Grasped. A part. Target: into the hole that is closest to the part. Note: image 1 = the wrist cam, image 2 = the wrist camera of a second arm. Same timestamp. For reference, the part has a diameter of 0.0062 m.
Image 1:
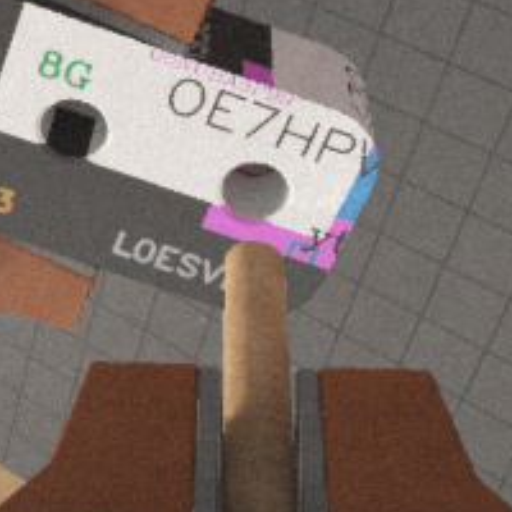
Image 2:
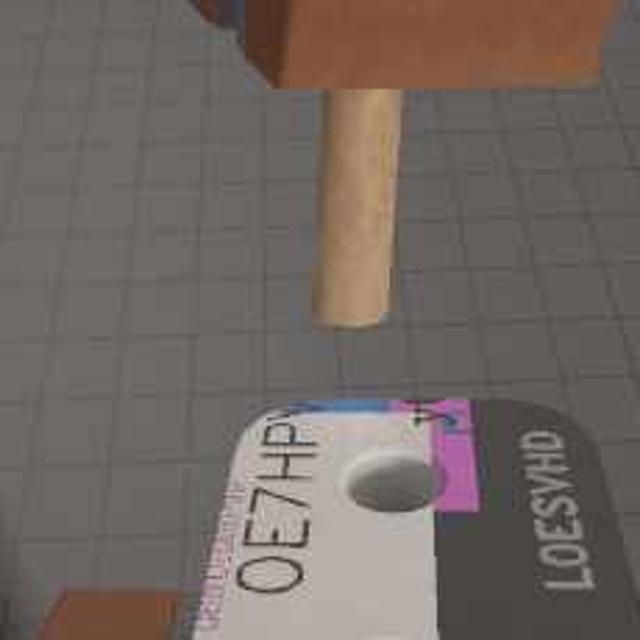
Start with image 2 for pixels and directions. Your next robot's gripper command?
Tilt the part's back end 5 degrees left and 2 degrees towards the camera, pivoting on its tip. Move the part 3 mm right and 1 mm away from the camera. Then push it straight in.
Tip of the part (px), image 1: (254, 262)
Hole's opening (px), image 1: (255, 193)
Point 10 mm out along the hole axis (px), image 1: (255, 245)
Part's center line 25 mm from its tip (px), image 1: (259, 474)
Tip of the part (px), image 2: (349, 309)
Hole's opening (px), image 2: (393, 478)
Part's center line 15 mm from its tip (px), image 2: (359, 134)
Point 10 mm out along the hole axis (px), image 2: (391, 378)
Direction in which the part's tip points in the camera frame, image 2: [-0.05, 0.96, 0.28]
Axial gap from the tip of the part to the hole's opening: 17 mm
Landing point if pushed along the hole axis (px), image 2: (355, 488)
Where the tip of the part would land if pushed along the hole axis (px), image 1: (253, 169)
